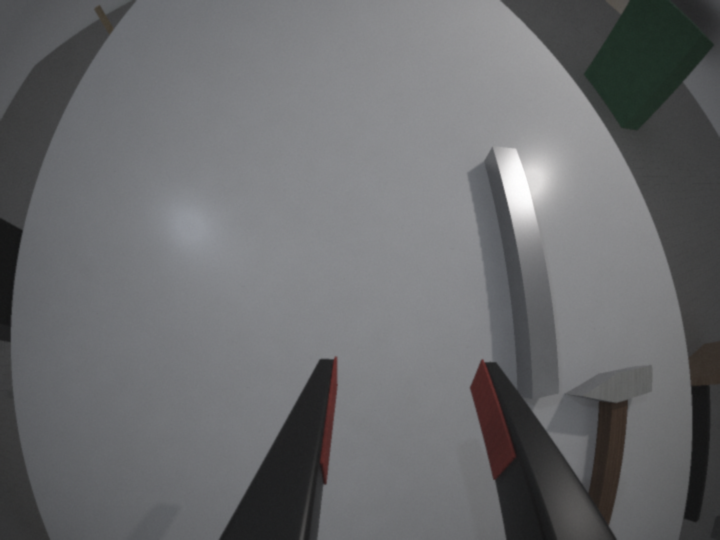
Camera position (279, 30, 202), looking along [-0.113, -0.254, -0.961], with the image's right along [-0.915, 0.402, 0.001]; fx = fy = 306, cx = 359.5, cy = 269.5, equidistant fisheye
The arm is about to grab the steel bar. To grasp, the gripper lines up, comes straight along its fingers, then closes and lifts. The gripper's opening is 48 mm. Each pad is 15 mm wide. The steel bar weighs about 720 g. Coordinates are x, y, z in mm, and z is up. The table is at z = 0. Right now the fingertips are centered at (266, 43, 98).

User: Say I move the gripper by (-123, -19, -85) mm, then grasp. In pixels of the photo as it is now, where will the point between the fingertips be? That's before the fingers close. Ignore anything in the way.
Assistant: (527, 263)

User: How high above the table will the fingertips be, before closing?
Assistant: 13 mm

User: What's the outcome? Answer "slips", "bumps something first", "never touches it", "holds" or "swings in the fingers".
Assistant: holds

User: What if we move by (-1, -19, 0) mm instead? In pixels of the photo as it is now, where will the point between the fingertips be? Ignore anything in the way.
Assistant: (388, 323)

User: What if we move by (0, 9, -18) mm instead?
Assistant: (410, 392)

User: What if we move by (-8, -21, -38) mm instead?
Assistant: (392, 322)

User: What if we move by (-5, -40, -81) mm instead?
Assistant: (368, 304)
